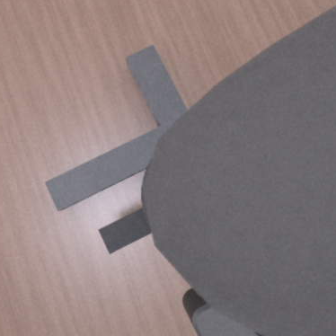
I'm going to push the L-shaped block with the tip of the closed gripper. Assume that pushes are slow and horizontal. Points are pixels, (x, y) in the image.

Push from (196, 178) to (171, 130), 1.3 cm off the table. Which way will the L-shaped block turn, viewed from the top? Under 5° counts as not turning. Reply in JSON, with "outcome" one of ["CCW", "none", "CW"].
{"outcome": "CCW"}
